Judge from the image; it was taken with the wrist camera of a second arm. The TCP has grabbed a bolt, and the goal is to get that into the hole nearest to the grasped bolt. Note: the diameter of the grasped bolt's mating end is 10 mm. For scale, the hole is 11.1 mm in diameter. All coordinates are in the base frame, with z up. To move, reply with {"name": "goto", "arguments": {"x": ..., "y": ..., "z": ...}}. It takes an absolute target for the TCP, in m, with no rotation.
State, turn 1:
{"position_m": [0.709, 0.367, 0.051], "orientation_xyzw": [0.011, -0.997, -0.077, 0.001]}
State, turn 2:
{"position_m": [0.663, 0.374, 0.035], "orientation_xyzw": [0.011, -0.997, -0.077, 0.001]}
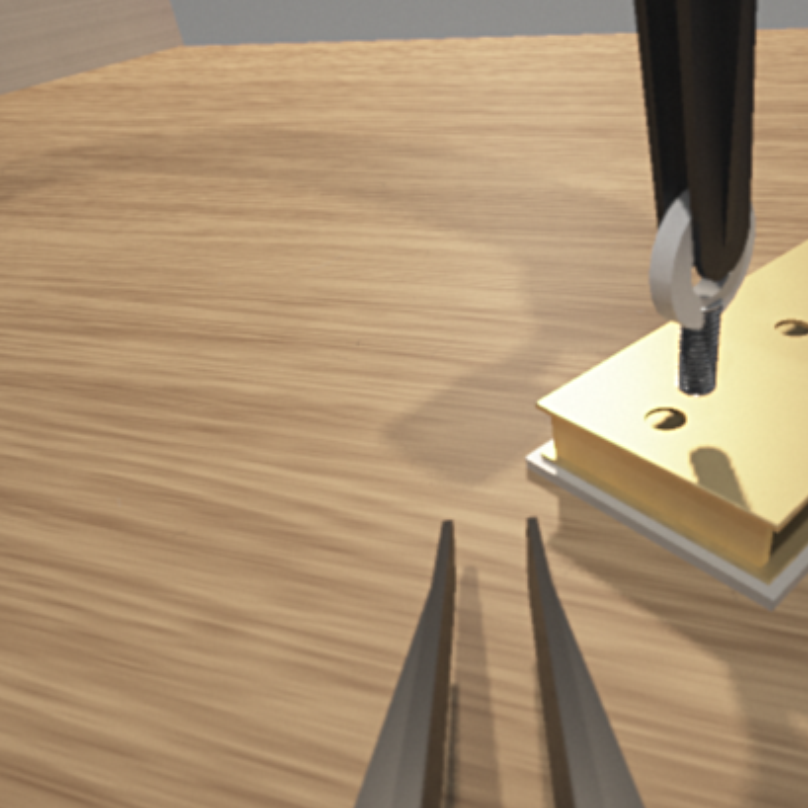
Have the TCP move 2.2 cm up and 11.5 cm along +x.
{"name": "goto", "arguments": {"x": 0.778, "y": 0.374, "z": 0.057}}
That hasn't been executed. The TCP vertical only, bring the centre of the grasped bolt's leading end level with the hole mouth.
{"name": "goto", "arguments": {"x": 0.663, "y": 0.374, "z": 0.025}}
